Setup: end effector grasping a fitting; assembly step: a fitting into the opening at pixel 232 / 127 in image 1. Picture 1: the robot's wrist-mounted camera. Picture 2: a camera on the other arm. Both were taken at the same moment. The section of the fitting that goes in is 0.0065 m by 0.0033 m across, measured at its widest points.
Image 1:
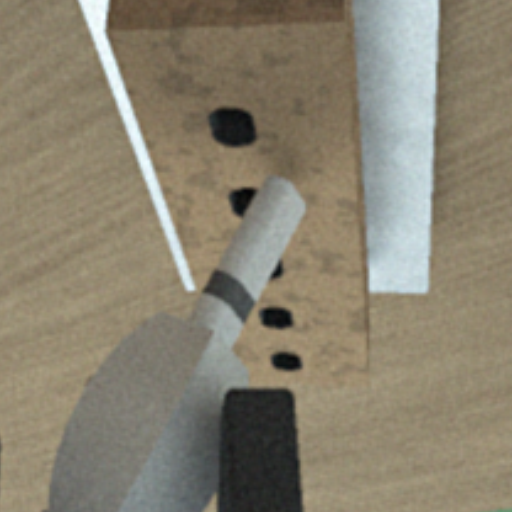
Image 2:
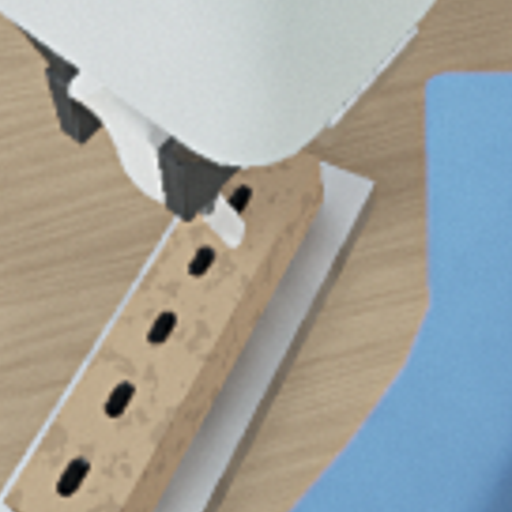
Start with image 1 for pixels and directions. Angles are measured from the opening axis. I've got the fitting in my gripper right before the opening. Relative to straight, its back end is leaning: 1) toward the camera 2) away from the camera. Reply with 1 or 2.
2

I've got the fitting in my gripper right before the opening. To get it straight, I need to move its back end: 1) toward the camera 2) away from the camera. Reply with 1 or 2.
1

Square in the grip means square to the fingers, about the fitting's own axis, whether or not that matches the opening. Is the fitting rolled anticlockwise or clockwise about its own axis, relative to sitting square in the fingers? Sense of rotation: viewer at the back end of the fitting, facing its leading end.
Anticlockwise

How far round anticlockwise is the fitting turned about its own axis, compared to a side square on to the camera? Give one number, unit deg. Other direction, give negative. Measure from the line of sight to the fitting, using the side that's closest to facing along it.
34

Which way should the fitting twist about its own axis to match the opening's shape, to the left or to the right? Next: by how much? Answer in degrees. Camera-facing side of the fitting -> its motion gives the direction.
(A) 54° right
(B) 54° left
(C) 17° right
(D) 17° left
C

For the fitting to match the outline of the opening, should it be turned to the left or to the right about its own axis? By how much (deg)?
Right, 17°

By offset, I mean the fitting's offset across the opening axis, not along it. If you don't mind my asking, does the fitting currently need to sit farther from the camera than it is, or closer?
closer

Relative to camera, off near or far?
Far
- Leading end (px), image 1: [286, 192]
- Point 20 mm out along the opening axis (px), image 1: [222, 319]
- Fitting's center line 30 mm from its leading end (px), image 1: [142, 455]
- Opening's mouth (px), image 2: [238, 199]
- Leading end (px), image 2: [236, 234]
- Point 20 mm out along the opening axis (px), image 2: [227, 151]
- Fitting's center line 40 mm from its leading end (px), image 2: [134, 117]
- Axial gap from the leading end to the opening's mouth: 3 mm
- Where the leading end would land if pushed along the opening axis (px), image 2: [238, 240]
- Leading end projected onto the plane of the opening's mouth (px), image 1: [287, 170]

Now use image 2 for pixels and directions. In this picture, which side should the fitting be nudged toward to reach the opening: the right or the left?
It should be nudged toward the right.

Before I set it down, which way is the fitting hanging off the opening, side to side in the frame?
Left

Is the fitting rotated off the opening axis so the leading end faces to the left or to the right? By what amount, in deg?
Right, 20°
